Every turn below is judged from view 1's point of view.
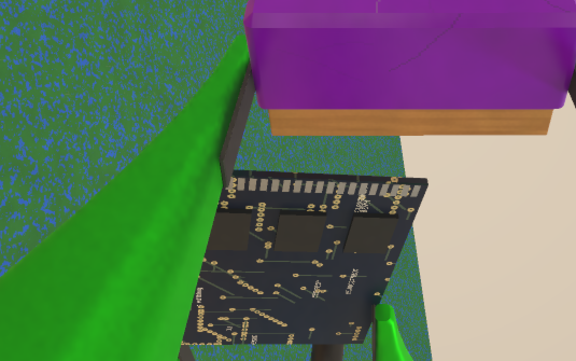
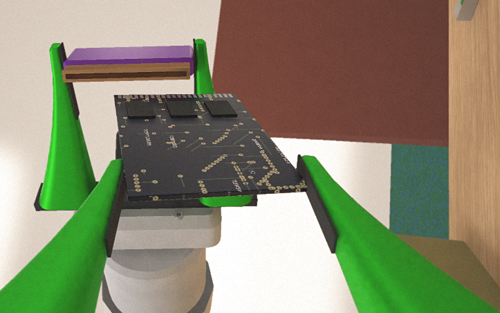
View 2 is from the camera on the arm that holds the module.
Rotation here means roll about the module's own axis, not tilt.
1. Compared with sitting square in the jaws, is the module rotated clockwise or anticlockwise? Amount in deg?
anticlockwise, 5°
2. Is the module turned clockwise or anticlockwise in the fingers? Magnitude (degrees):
anticlockwise, 5°
